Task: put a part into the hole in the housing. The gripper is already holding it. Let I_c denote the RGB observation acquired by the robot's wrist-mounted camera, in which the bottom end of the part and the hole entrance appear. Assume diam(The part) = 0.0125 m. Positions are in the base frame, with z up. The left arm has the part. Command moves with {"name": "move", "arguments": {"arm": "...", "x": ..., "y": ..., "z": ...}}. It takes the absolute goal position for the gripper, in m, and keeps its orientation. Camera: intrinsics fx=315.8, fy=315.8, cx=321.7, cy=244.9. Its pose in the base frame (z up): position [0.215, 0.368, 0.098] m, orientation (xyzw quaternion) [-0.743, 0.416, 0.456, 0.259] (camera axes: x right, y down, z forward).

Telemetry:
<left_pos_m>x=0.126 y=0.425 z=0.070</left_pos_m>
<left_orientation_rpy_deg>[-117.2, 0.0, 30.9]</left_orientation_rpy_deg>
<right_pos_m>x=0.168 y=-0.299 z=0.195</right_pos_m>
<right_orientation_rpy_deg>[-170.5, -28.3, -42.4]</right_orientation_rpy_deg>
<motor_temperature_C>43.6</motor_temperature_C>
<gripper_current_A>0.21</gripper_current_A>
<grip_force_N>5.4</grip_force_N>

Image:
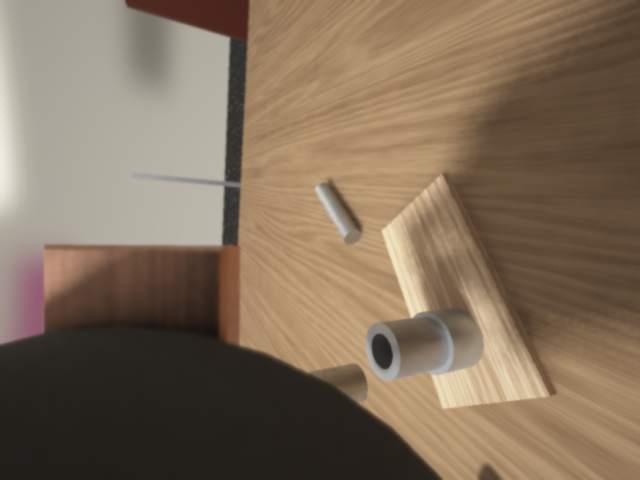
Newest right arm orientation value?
[-170.5, -28.3, -42.4]

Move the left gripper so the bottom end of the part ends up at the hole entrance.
{"name": "move", "arguments": {"arm": "left", "x": 0.131, "y": 0.432, "z": 0.057}}
